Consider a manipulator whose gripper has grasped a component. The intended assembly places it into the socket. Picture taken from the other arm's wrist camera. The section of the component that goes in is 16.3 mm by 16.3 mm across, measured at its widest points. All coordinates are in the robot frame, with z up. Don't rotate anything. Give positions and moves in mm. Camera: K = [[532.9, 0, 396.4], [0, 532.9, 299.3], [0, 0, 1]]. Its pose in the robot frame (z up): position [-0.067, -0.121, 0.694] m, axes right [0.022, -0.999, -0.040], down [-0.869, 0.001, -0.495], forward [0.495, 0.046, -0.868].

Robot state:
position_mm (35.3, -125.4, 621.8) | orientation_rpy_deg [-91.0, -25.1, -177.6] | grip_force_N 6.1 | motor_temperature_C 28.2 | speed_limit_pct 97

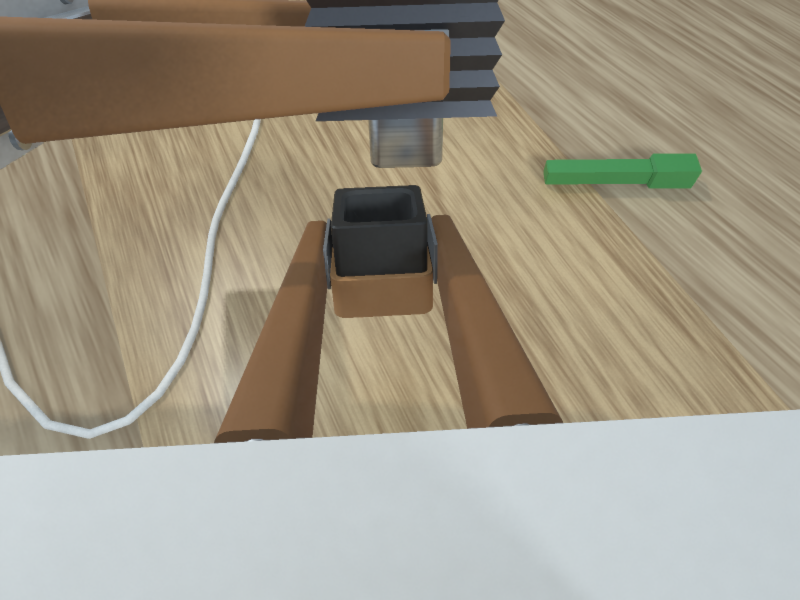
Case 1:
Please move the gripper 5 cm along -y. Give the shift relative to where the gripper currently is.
(0.0, -50.0, 0.0)
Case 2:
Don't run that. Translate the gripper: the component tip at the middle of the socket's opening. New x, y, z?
(29.9, -118.2, 610.5)
